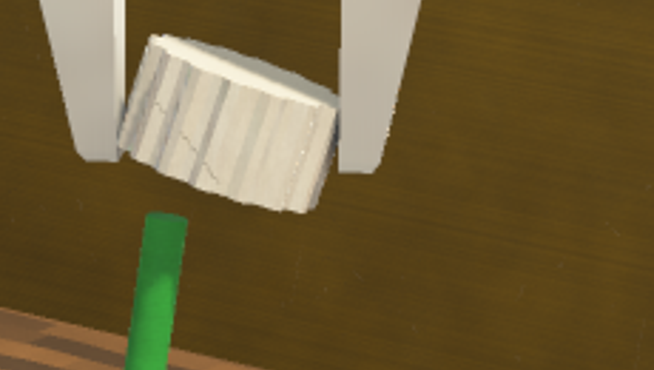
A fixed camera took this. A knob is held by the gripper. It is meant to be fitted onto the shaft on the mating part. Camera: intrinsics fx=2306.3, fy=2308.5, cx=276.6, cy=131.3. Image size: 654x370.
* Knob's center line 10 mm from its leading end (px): (240, 100)
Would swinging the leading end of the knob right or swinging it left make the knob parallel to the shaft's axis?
Right
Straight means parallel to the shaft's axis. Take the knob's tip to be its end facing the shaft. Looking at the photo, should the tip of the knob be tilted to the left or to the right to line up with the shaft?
To the right.
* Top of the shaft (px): (167, 217)
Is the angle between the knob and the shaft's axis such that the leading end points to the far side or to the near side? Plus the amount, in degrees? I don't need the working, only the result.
Far side, 2°
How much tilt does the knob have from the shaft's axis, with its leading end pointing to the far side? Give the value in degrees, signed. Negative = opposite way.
2
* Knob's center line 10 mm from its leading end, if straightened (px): (226, 97)
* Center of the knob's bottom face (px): (215, 172)
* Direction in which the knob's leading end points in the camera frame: [-0.33, 0.93, 0.16]
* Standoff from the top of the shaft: 5.8 mm
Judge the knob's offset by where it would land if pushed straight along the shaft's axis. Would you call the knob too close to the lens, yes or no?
No
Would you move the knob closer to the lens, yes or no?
Yes
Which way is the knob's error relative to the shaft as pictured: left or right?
Right
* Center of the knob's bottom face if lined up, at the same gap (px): (173, 172)
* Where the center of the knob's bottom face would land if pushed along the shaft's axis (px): (208, 216)
